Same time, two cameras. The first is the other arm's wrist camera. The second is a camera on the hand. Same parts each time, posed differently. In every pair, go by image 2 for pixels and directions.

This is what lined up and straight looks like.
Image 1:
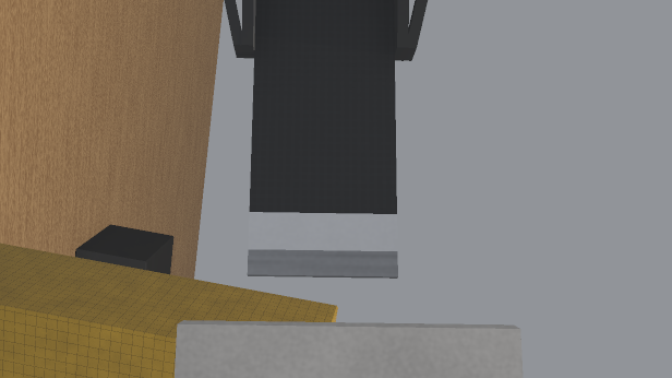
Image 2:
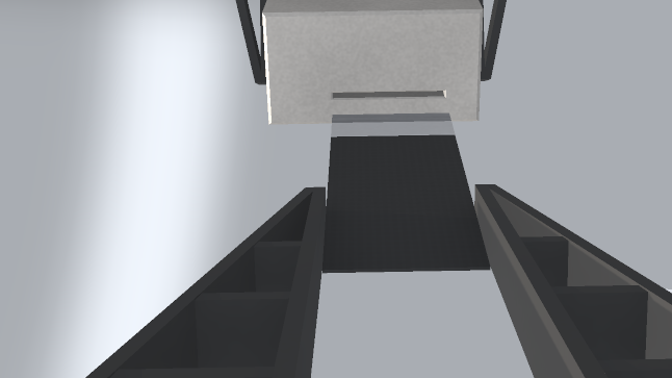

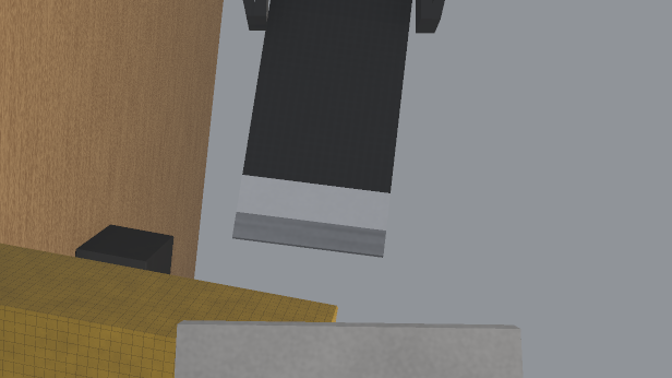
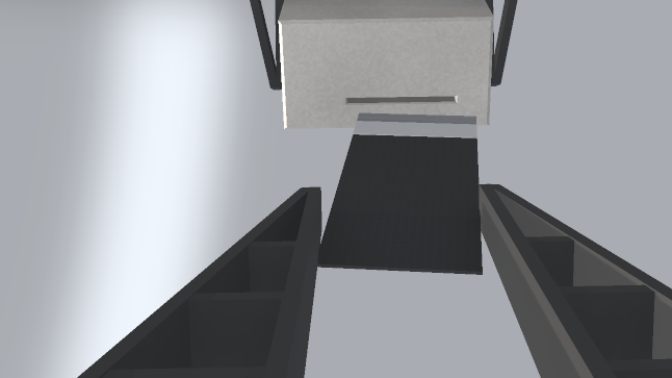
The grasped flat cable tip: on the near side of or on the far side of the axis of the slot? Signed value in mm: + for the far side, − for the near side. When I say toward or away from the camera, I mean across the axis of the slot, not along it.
-2.1
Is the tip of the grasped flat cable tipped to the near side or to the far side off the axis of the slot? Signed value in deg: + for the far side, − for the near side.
1.2
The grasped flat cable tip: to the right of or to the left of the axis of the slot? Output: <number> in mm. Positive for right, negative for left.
2.7
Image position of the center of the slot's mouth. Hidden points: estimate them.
[401, 100]

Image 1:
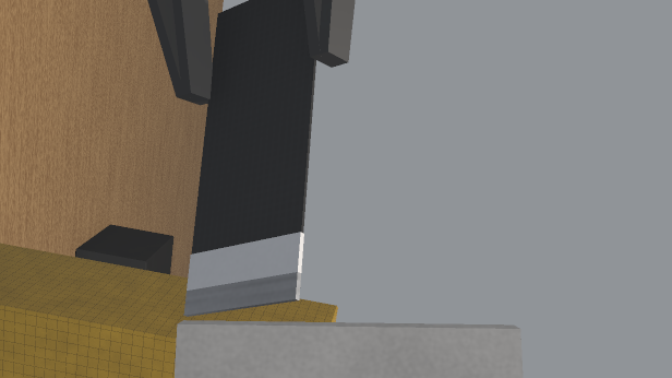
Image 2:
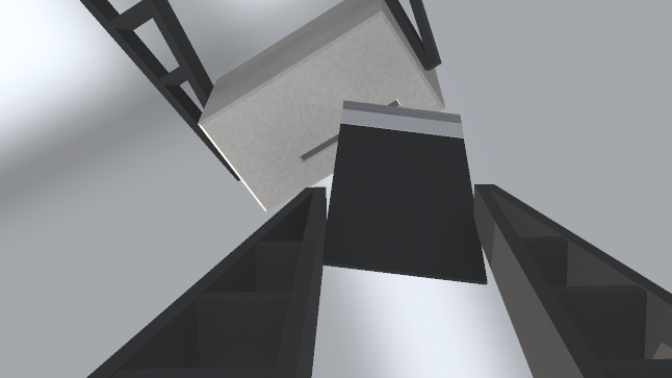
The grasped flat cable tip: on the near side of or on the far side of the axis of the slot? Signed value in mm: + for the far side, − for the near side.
-6.6
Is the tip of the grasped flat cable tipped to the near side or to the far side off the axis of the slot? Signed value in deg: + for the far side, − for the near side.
-1.9
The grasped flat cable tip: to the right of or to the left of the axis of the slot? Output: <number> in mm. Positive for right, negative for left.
10.6
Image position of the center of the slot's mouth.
[349, 131]
